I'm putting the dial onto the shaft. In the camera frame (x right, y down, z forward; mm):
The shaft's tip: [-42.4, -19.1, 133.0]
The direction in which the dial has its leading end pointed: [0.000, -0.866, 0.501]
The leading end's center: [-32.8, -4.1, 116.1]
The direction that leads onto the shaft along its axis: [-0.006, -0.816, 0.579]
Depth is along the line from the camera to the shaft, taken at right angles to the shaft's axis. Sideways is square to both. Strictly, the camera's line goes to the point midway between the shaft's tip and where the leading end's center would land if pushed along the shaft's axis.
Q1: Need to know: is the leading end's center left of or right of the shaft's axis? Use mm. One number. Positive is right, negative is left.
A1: 7.0

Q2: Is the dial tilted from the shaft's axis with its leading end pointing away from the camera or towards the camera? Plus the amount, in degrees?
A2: 5° towards

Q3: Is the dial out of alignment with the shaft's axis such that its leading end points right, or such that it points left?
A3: Left

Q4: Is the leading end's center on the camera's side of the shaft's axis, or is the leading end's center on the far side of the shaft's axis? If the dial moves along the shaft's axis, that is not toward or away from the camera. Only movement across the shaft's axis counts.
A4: Camera's side
